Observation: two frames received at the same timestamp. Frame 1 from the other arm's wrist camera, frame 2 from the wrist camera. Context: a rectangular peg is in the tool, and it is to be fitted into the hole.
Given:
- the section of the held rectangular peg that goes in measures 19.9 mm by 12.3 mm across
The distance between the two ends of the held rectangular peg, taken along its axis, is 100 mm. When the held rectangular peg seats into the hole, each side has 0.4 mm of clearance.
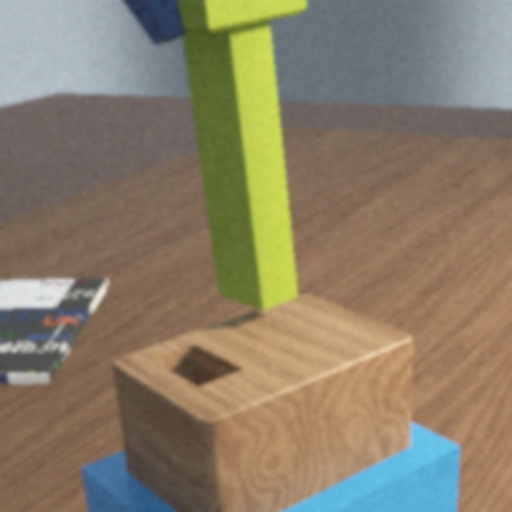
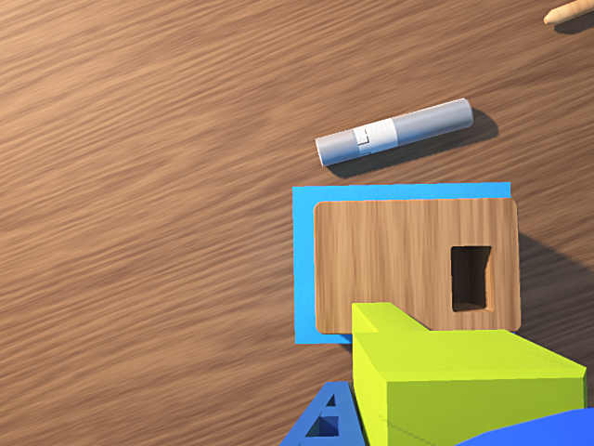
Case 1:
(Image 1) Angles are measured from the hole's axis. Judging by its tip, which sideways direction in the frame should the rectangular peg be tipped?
Left
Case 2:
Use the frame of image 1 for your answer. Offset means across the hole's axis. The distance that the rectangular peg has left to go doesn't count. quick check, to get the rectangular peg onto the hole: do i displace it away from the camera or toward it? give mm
toward the camera, 32 mm
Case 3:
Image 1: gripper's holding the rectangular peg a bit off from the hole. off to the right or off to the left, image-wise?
to the right
